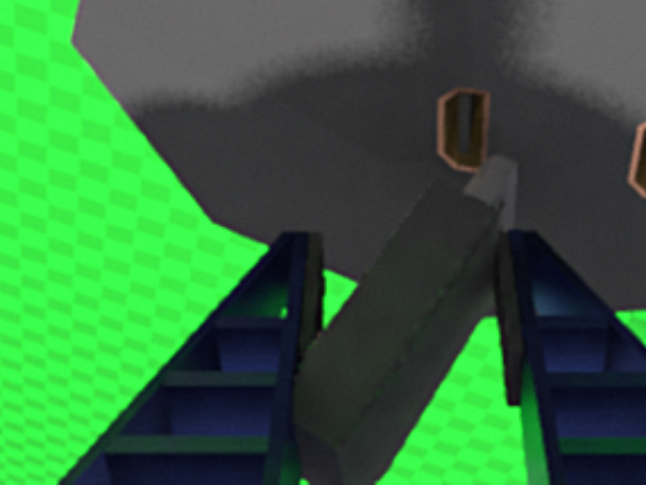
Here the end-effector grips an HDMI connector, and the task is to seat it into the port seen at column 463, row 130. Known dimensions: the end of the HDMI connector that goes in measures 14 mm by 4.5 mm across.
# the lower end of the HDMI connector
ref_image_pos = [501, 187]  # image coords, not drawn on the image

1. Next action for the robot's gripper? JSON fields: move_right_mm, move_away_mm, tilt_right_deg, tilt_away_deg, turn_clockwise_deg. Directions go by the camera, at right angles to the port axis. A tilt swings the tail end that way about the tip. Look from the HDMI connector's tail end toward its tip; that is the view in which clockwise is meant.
{"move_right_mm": -6.0, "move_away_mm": -7.6, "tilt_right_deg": 21, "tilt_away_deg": -4, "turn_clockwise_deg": 0}
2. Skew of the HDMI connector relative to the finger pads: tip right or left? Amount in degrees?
33 deg right
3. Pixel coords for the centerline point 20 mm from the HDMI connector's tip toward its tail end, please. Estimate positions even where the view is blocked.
[421, 306]
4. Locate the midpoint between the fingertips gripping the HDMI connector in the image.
[408, 257]
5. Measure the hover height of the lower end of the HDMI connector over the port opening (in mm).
1.9
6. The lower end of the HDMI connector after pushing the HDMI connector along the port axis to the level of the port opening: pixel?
[502, 176]
